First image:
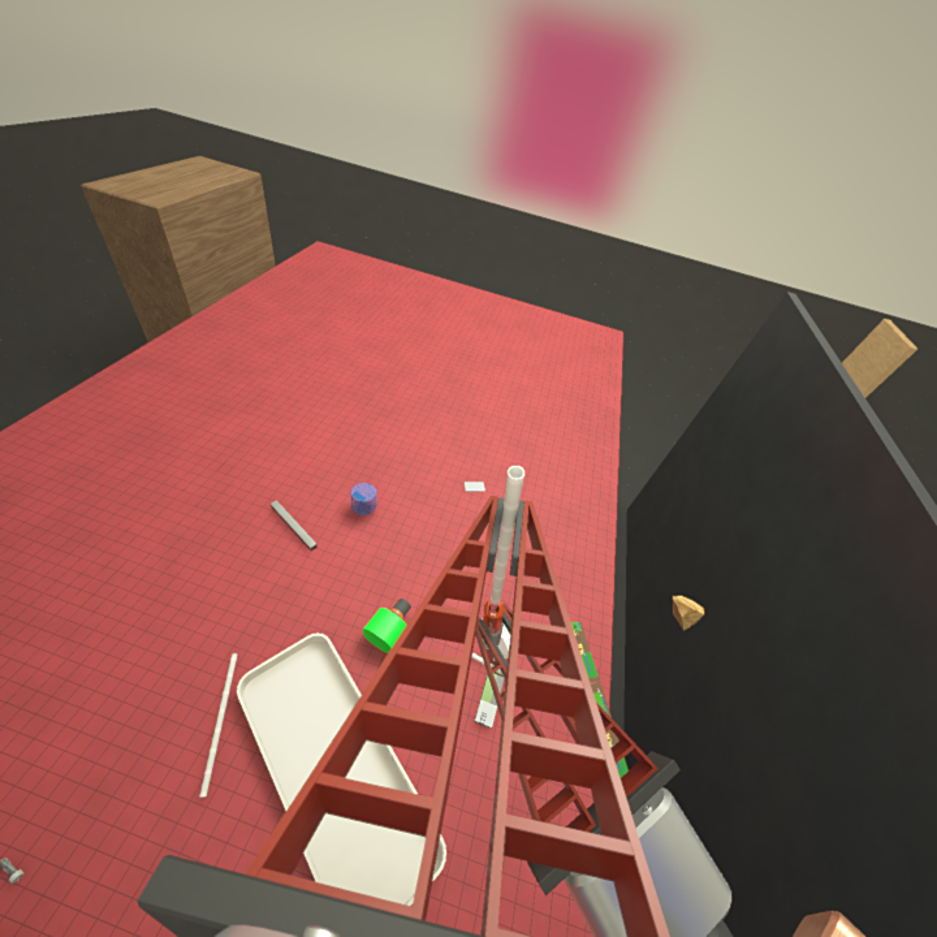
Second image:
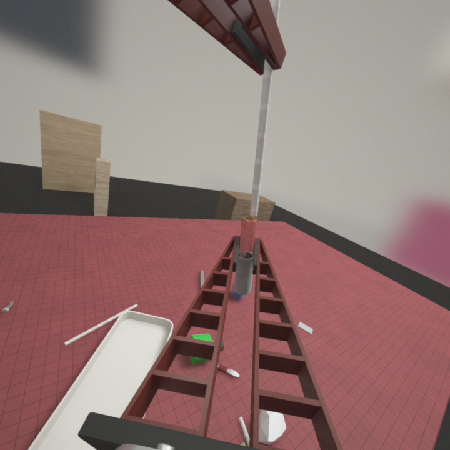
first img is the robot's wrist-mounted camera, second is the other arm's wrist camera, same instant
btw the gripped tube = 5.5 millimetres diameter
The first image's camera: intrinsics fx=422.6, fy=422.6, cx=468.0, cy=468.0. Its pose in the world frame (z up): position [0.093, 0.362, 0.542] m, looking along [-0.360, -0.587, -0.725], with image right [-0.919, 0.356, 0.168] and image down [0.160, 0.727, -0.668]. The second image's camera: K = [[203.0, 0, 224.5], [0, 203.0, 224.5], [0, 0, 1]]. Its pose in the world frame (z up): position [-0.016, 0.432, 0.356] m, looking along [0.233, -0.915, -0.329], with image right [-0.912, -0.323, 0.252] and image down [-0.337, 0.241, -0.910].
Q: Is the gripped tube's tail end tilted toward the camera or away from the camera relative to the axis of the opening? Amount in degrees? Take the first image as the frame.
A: toward, 1 degree
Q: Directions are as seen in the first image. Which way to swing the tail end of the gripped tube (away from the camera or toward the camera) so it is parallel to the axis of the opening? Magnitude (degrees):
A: away, 1 degree
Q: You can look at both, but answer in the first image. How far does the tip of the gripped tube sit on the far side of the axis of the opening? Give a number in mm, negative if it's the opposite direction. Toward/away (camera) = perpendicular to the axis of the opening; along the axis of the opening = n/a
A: 4
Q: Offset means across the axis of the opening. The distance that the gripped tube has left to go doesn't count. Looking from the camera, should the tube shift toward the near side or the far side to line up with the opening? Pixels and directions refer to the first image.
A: Near side
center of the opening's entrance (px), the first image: [494, 608]
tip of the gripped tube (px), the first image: [495, 600]
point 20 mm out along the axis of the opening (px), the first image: [495, 596]
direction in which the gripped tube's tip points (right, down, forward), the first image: [0.00, 0.59, 0.81]
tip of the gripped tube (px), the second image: [253, 215]
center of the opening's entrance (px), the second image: [249, 218]
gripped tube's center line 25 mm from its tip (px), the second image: [256, 183]
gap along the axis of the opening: 2 mm
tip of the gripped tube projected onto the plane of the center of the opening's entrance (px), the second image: [253, 217]
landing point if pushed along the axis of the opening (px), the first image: [495, 601]
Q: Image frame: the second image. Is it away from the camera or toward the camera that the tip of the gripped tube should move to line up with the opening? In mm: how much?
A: toward, 3 mm
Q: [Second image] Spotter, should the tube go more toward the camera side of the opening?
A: Yes
